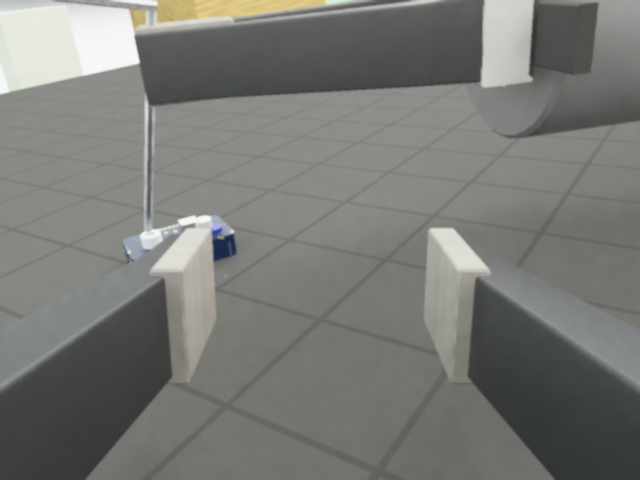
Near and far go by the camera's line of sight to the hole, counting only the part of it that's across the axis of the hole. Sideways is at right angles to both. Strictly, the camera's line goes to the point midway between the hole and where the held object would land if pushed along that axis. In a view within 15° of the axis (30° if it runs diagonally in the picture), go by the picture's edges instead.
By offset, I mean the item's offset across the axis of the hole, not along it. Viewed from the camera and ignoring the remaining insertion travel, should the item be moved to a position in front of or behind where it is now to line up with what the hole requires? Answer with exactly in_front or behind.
in_front
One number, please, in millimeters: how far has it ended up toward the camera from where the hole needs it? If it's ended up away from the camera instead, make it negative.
-1.9 mm
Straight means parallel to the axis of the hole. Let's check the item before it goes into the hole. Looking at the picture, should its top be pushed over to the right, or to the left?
Left
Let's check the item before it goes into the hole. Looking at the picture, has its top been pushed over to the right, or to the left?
Right
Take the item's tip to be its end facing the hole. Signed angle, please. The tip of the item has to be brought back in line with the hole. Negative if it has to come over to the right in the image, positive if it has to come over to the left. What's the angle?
-12°
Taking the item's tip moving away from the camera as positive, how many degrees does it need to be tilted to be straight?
-9°
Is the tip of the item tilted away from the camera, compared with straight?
Yes
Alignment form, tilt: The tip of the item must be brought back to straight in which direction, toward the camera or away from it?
The tip must be brought back 9° toward the camera.
